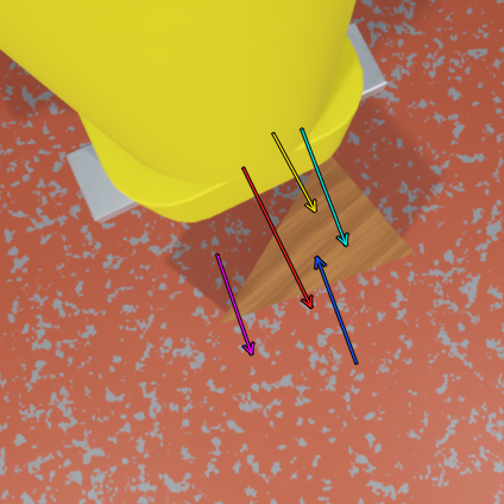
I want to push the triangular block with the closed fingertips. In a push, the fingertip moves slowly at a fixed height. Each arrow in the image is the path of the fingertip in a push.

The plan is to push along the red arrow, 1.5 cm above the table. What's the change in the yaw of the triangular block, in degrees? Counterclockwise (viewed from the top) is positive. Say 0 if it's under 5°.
42

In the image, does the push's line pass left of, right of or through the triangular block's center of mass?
Left of it

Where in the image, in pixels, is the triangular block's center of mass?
(316, 244)

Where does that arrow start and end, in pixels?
From (243, 168) to (311, 306)
